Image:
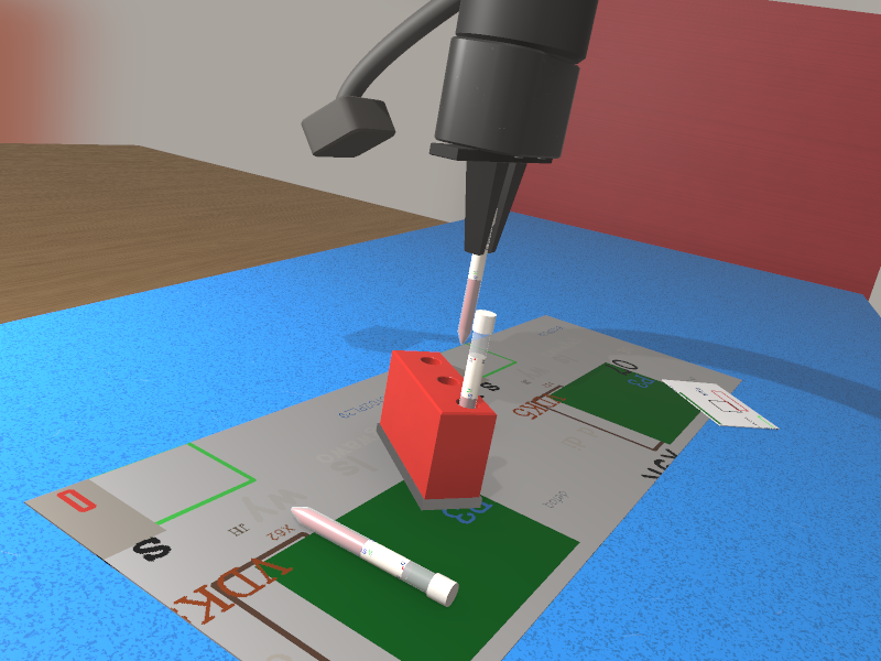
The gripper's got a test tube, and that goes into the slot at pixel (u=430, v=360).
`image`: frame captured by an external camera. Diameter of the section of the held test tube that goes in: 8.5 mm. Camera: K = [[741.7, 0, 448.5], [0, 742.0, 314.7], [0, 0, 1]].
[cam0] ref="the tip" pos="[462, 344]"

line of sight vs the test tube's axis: 72°
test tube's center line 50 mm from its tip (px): [477, 266]
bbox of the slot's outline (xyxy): [420, 356, 441, 364]
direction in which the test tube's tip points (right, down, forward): [-0.18, 0.94, 0.28]
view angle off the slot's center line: 70°
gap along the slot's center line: 0.1 mm
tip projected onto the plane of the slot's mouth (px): [462, 344]
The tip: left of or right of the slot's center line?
right
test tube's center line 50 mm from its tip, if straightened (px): [477, 266]
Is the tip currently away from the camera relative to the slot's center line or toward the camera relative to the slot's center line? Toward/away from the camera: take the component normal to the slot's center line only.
away
